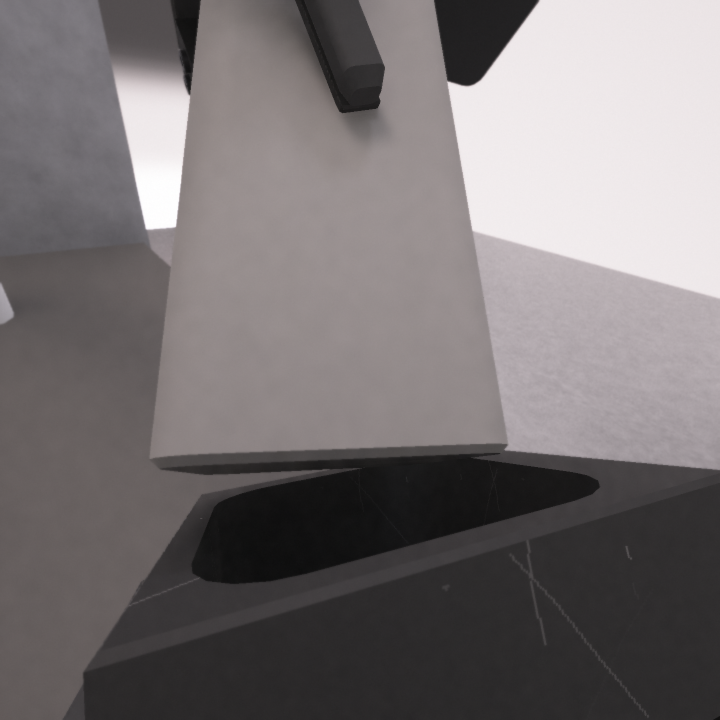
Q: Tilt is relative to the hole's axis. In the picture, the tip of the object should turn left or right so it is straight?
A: right
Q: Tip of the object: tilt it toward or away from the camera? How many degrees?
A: Away, 9°
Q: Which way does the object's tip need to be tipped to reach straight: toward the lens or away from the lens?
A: Away from the lens, by 9°.
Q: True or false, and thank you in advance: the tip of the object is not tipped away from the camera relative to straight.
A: True
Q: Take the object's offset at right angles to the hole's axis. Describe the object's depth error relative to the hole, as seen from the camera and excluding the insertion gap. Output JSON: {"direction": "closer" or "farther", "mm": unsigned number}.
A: {"direction": "closer", "mm": 1.6}
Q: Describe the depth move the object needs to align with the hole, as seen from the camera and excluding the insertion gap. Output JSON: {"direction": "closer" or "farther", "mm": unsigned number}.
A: {"direction": "farther", "mm": 1.6}
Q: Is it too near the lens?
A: Yes
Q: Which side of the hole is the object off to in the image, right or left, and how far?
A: Left, 6.8 mm
